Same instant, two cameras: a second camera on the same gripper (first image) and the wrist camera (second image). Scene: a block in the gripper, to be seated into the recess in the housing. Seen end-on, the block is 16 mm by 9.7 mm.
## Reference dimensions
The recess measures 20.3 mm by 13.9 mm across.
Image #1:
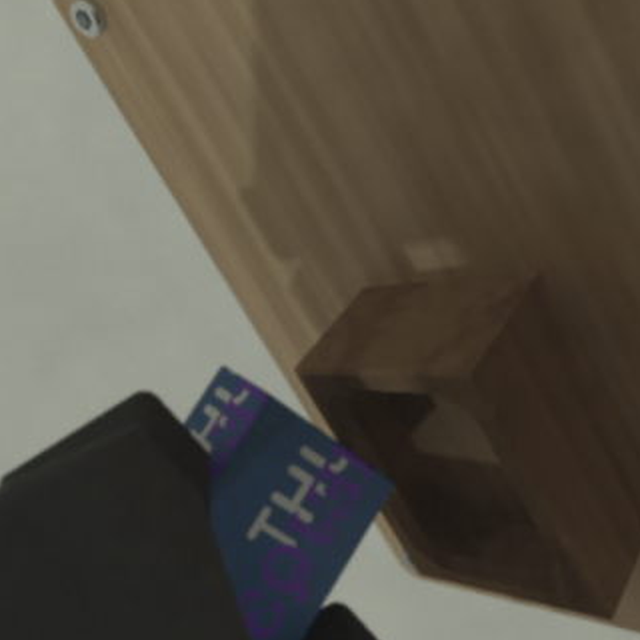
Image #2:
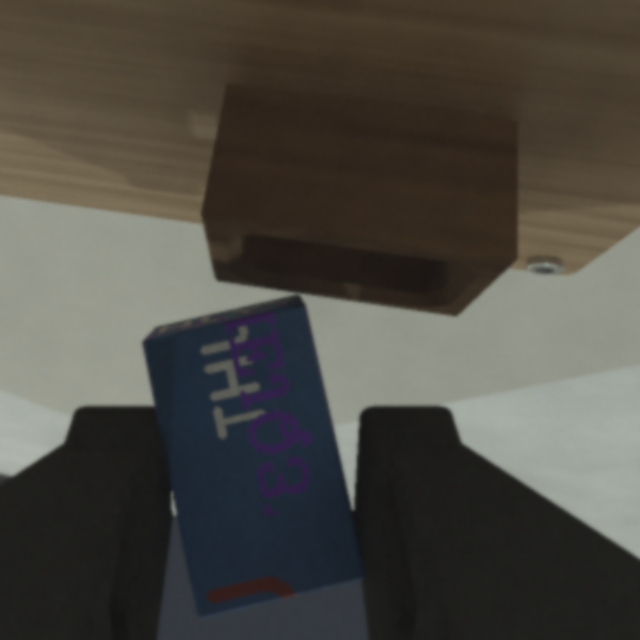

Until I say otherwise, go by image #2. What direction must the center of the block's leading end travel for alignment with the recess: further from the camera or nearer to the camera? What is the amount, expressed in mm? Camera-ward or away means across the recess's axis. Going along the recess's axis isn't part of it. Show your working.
Image #2: tip at (225, 315), recess at (344, 274)
Image #1: tip at (307, 422), recess at (440, 489)
Let g be the gap along the axis, d the offset away from image #2's camera, and s the offset to the right in image #2
s ≈ -11.0 mm
In image #2 it looks 5.6 mm out along the axis: 0.96 g + 0.28 d + 0.02 s = 5.6
In image #1 it looks -12.1 mm across the axis (right is positive): -0.7 d + 0.71 s = -12.1
Solving: g = 4.3 mm, d = 6.1 mm
Final answer: Nearer, 6.1 mm
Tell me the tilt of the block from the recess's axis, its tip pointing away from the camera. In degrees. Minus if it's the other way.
-20
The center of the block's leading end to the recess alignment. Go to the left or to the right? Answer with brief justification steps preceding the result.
Tip at (225, 315), recess at (344, 274)
Gap along the axis ≈ 4.3 mm
Pushed straight in, it lands at (232, 274)
Its miss has a component of 110.9 px to the left
Scale that way ≈ 10.08 px/mm
Offset = 110.9 / 10.08 = 11.0 mm
Final answer: Right
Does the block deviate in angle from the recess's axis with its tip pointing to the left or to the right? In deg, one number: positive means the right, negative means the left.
-21
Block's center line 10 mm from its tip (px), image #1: (245, 521)
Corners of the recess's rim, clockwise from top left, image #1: (330, 397), (455, 403), (560, 588), (428, 559)
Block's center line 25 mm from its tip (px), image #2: (280, 570)
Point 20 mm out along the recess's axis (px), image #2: (320, 505)
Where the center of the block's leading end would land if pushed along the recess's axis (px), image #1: (333, 390)
